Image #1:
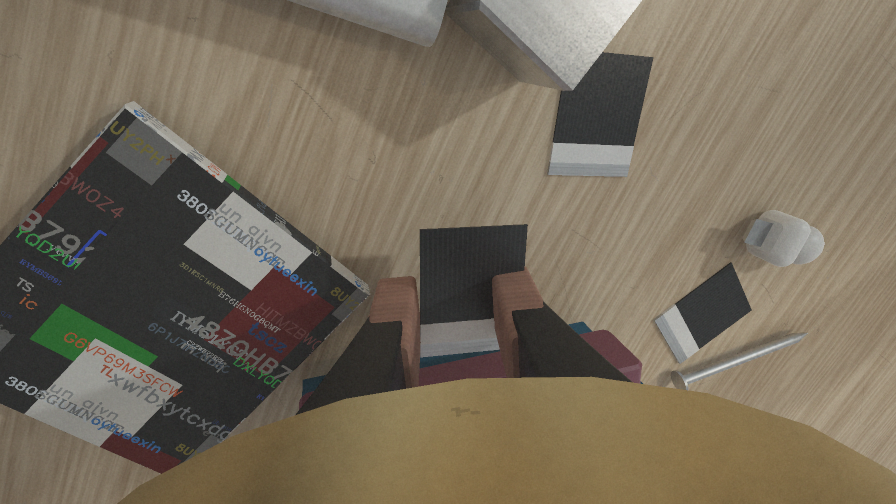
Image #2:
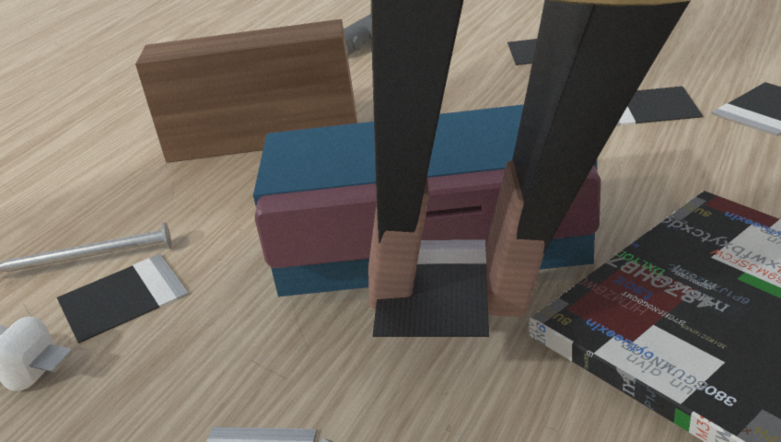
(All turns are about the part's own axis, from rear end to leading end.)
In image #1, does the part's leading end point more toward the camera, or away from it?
away
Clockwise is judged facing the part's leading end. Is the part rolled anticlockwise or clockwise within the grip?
clockwise
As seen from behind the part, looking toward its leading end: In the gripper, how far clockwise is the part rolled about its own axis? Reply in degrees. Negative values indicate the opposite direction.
-10
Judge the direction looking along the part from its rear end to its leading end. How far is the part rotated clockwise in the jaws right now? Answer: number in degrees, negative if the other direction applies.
-10
